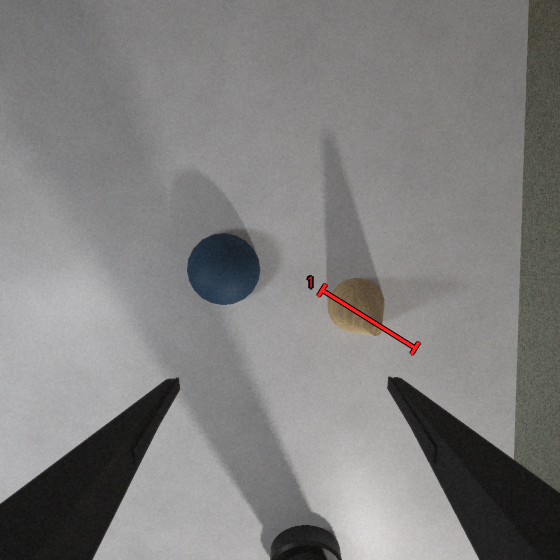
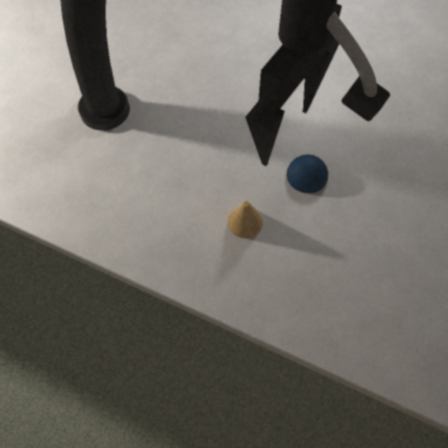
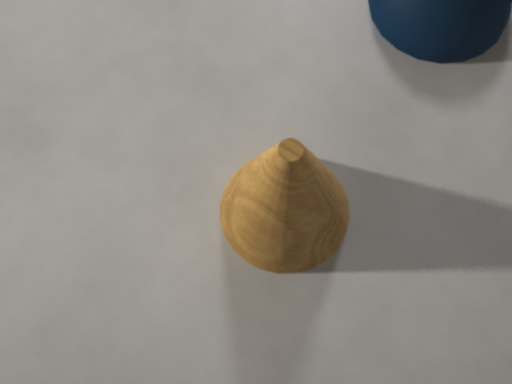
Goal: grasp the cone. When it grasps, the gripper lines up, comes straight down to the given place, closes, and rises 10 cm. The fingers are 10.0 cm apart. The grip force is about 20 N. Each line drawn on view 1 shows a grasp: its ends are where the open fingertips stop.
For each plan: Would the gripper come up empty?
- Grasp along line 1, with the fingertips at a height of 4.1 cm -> No
